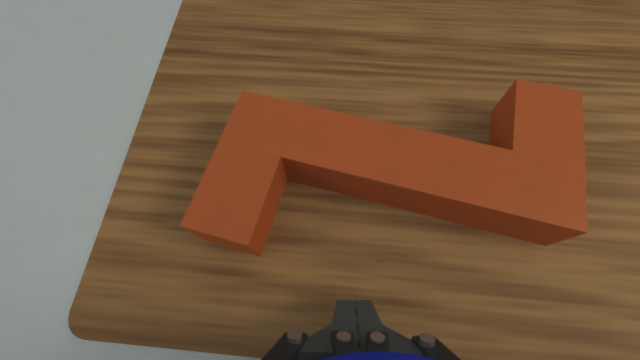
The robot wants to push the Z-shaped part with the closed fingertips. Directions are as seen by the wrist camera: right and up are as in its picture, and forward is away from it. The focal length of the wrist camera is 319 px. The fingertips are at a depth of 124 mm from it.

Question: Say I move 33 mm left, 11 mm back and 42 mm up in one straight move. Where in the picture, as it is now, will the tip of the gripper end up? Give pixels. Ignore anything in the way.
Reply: [262, 207]

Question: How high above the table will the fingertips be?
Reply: 38 mm

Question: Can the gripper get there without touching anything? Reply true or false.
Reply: true
